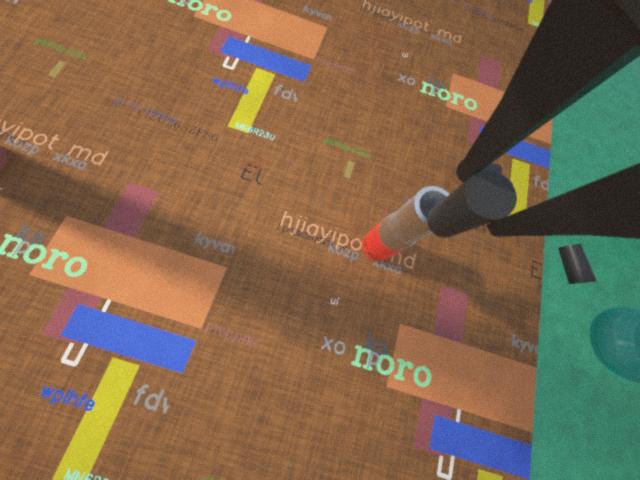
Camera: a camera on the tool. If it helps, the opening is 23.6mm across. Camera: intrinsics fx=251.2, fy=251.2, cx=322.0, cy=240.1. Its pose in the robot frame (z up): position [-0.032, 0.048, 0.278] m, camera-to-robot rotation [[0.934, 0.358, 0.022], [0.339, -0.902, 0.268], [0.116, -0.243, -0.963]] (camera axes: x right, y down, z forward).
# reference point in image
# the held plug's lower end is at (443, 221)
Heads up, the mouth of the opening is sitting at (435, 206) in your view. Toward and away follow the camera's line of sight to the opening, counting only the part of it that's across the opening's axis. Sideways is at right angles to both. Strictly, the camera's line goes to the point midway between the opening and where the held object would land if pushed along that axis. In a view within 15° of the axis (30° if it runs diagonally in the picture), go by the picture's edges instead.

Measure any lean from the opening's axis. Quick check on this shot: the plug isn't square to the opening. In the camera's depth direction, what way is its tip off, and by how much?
Away from the camera, 6°
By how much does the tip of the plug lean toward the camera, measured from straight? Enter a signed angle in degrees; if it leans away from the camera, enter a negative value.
-6°
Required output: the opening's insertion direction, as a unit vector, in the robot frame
[0.00, 0.00, -1.00]
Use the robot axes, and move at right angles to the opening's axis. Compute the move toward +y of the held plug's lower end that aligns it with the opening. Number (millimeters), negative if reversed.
13.5
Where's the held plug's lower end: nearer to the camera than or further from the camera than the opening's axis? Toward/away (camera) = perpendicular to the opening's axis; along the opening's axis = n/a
Nearer
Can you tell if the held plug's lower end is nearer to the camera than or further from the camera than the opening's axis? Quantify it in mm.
Nearer, 8.2 mm
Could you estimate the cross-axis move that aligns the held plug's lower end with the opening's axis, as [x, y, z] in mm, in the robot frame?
[-3.7, 13.5, 0.0]
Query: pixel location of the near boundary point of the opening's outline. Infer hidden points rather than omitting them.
(422, 214)
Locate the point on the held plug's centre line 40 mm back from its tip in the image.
(483, 198)
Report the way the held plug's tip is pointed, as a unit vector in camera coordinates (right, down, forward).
[-0.01, 0.20, 0.98]
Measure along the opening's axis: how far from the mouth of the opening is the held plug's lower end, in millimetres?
8.5 mm
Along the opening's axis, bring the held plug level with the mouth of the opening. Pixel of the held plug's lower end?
(436, 225)
